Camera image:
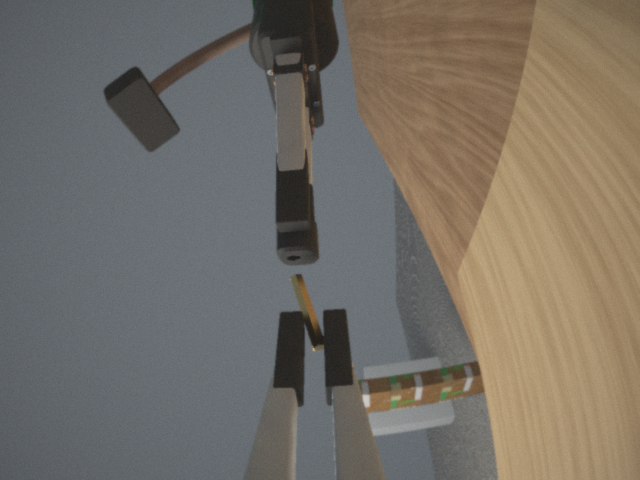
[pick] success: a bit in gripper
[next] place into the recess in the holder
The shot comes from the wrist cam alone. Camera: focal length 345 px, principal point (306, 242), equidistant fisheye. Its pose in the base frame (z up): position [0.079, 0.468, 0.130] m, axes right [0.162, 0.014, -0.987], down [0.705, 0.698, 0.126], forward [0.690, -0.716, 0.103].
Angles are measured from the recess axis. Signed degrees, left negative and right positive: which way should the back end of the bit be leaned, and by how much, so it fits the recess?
-14°
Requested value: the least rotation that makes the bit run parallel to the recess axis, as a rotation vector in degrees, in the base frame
[16, -6, -16]
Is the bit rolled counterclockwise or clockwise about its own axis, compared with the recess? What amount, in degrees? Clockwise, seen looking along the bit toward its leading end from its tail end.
Unclear from this view: somewhere between 29° clockwise and 5° counterclockwise. I'd look again from closer, or from another side.
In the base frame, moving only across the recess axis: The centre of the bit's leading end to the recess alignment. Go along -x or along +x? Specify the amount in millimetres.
-x, 6 mm
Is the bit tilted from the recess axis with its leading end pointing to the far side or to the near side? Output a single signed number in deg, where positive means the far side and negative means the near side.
19
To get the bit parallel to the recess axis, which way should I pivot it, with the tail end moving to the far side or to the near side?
far side
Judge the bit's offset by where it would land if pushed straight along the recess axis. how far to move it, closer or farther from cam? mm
closer, 7 mm
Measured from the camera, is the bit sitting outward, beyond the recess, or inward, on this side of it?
Outward
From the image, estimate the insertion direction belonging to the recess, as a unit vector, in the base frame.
[-0.38, -0.92, -0.04]
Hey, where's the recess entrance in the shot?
(294, 258)
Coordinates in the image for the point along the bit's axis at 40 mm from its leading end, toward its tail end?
(319, 347)
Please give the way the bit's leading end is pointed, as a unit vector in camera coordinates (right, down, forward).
[-0.27, -0.72, 0.64]
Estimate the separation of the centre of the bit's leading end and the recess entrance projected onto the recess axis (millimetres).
8 mm
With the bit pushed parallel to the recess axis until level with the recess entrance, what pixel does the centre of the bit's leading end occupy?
(295, 262)
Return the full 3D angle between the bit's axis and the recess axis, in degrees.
23°
